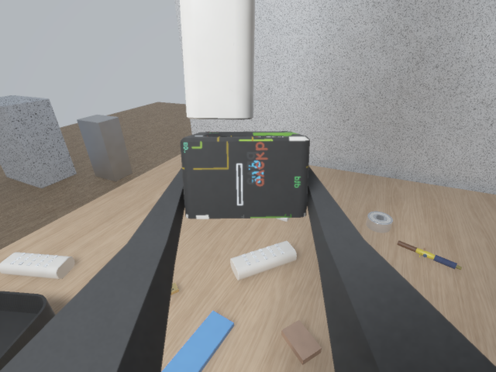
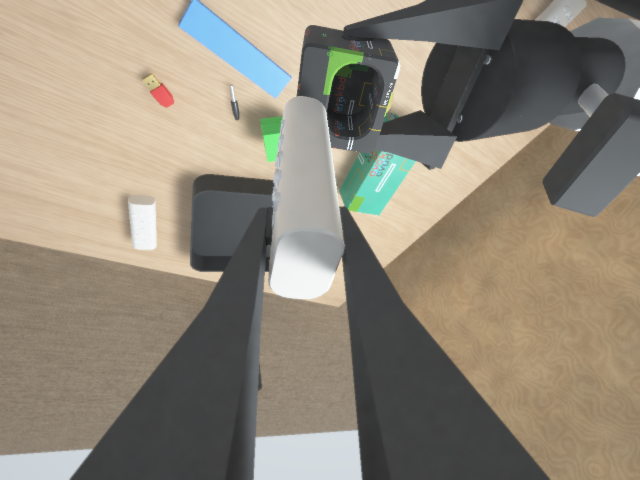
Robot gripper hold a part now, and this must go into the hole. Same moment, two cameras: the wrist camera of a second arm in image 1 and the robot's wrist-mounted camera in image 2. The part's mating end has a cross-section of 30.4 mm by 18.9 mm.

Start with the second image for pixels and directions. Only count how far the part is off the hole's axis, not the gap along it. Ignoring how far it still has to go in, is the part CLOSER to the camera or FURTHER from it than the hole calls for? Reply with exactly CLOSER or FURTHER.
FURTHER

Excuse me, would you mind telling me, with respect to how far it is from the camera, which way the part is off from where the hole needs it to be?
Too far from the camera

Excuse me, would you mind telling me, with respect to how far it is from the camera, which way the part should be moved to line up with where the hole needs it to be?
Nearer the camera

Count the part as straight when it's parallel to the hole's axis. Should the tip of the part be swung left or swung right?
It should be swung right.

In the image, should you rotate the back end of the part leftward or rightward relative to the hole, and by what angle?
Leftward, 3°

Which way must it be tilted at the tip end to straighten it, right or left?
right

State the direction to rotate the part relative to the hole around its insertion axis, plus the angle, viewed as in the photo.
counterclockwise, 4°

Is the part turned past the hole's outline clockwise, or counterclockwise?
clockwise

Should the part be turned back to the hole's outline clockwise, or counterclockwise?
counterclockwise

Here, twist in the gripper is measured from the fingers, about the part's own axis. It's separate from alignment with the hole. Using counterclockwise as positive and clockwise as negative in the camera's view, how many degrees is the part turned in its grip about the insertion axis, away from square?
-12°

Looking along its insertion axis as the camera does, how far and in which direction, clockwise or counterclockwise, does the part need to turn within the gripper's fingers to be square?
It needs to turn 12° counterclockwise in the fingers.

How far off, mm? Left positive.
23.1 mm
